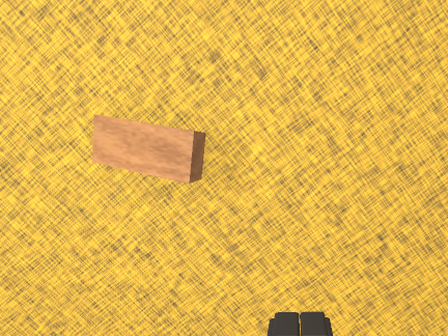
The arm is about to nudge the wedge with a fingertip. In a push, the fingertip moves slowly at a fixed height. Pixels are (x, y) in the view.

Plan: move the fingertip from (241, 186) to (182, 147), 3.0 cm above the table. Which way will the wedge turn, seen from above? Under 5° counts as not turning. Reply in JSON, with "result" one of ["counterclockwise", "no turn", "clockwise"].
{"result": "counterclockwise"}
